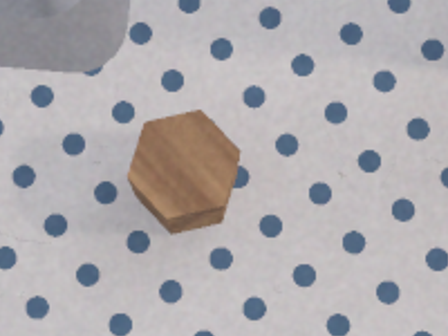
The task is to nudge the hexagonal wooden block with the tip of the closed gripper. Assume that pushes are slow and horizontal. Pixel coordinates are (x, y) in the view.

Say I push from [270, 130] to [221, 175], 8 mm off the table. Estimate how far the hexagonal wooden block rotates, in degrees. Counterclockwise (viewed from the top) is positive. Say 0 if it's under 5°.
-25
